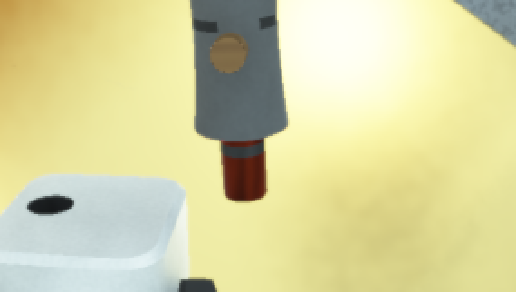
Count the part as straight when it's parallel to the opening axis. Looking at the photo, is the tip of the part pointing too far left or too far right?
It's pointing too far right.
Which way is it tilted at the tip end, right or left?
right
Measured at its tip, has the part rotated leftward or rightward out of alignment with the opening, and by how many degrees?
Rightward, 3°
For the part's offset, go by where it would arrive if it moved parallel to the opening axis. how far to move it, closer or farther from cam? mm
farther, 13.0 mm
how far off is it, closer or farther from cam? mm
closer, 13.0 mm
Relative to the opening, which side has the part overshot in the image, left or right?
Right
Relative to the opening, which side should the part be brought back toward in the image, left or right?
Left
